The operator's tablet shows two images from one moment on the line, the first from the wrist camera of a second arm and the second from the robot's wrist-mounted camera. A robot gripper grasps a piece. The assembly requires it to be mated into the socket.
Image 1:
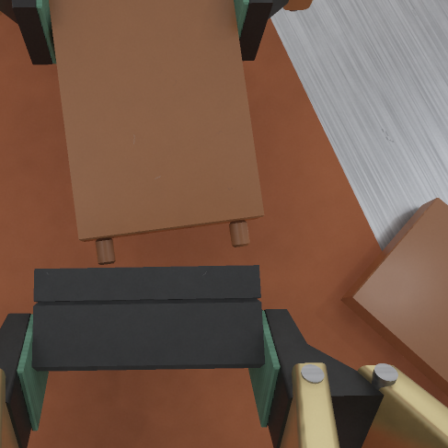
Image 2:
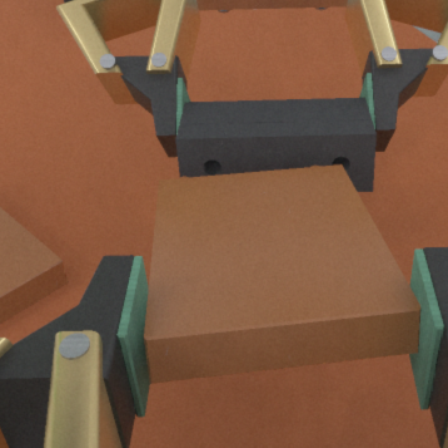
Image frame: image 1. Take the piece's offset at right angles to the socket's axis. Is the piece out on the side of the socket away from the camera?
Yes
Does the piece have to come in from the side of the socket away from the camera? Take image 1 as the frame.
Yes
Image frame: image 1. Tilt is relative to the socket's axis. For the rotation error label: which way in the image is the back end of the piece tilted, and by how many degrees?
Left, 6°
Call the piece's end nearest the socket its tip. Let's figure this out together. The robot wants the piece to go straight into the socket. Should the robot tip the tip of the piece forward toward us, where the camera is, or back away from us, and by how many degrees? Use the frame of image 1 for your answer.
Forward toward us, 8 degrees.
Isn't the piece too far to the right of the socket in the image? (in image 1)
Yes
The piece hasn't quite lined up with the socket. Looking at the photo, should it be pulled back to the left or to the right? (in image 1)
It should be pulled back to the left.
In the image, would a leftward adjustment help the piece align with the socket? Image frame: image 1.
Yes
